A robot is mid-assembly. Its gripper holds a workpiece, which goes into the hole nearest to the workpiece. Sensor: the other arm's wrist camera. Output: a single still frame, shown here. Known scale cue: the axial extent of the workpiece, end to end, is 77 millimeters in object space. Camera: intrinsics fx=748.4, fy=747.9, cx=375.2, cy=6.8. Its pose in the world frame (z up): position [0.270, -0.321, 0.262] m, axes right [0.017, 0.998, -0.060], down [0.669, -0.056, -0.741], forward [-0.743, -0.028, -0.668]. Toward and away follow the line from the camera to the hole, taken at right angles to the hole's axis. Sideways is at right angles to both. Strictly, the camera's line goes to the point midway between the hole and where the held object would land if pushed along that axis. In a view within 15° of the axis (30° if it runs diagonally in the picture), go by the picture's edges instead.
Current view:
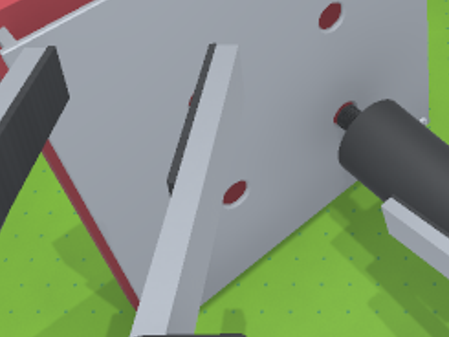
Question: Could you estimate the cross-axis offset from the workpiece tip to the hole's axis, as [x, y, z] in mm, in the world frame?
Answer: [0.0, 0.0, 0.0]
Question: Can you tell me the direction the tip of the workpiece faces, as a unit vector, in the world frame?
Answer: [-0.75, -0.67, 0.00]
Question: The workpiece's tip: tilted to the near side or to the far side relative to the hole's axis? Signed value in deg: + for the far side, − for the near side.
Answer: 0
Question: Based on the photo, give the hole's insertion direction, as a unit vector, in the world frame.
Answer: [-0.75, -0.67, 0.00]
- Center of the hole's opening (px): (345, 114)
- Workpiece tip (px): (345, 114)
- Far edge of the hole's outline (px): (351, 119)
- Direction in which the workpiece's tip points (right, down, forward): [-0.68, -0.46, 0.57]
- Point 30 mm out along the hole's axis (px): (398, 159)
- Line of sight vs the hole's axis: 58°
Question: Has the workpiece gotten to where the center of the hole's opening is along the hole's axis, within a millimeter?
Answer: Yes
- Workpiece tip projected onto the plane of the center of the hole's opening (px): (345, 114)
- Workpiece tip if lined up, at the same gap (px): (345, 114)
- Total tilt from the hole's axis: 0°
